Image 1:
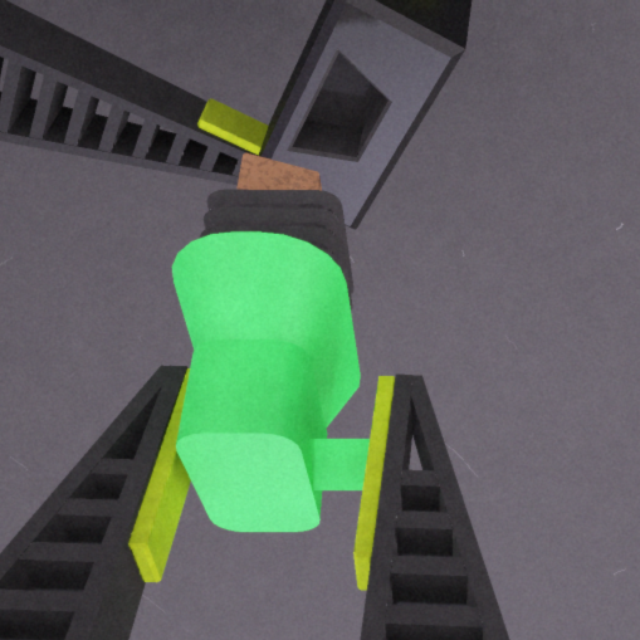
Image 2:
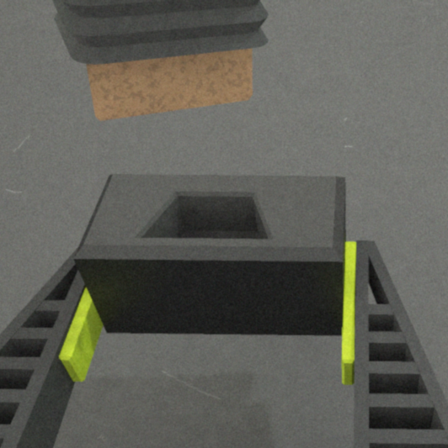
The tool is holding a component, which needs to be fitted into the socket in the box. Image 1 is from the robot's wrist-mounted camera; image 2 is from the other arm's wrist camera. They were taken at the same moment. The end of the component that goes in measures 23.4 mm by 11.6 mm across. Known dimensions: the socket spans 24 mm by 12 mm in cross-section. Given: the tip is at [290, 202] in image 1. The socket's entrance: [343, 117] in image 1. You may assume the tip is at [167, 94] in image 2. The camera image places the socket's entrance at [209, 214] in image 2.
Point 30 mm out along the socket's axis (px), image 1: [316, 218]
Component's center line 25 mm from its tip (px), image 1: [275, 320]
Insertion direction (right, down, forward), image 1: [0.06, -0.75, 0.66]
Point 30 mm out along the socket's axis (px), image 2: [180, 77]
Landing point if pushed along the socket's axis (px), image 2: [200, 232]
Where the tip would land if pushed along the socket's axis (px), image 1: [320, 102]
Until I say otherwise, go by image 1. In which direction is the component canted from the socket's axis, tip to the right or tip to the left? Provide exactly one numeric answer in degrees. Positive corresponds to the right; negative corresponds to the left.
-6
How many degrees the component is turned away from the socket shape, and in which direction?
28° counterclockwise
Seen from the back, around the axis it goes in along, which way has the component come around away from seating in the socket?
Counterclockwise
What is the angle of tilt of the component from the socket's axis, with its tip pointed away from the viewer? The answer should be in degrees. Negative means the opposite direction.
-6
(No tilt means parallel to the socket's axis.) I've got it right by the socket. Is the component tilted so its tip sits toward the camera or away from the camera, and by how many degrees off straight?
Tip toward the camera, 6°
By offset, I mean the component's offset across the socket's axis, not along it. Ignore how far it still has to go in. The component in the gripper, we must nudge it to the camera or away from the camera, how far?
Away from the camera, 1.8 mm.
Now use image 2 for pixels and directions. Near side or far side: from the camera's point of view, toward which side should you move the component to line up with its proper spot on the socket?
Far side
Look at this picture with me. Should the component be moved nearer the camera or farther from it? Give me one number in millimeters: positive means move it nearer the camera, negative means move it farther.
-4.5 mm
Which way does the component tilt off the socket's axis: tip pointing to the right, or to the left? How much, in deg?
7 deg left
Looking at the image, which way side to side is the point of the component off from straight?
Left
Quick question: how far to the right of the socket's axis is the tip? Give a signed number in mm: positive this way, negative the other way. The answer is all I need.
-2.5
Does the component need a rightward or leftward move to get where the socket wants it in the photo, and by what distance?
Rightward, 2.5 mm
